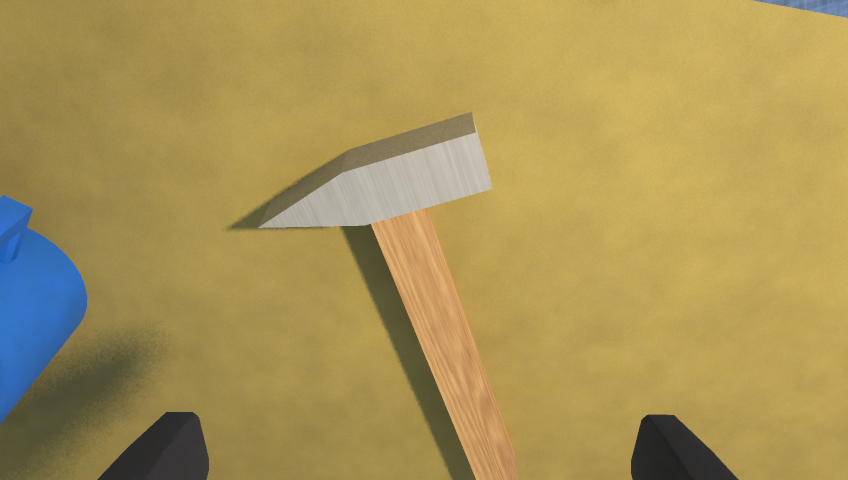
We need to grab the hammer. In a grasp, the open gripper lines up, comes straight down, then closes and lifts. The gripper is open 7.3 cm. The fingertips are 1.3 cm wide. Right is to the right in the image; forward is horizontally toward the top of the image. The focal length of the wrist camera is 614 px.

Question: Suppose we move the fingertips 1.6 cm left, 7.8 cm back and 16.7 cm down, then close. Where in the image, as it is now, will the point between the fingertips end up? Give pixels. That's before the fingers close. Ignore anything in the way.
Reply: (387, 279)

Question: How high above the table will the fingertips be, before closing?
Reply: 0.8 cm

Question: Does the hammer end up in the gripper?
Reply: Yes
